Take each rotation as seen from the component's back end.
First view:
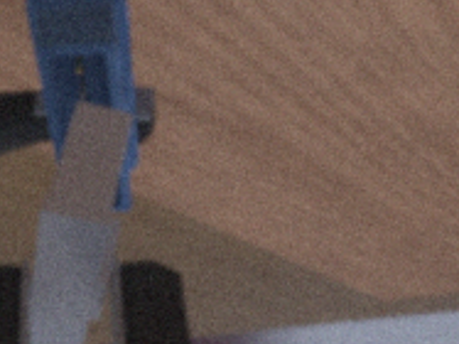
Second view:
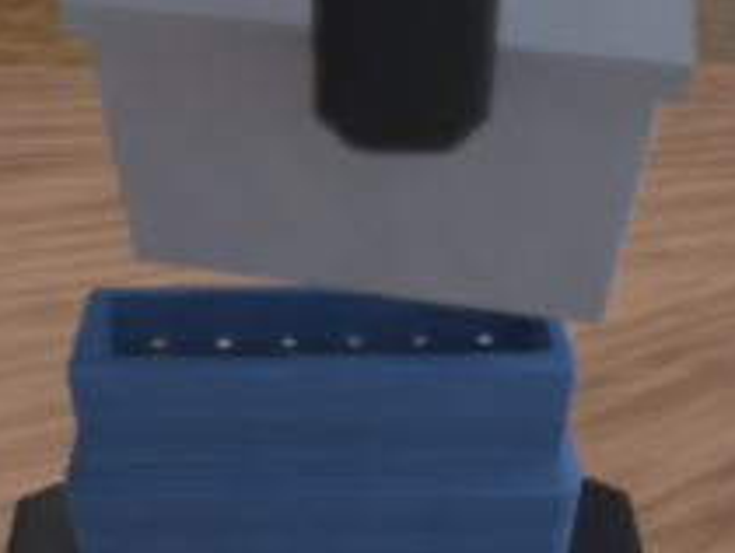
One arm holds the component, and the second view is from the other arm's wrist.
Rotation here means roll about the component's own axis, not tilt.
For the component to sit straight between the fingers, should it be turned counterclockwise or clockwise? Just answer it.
Counterclockwise
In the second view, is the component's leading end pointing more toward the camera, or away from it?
Away
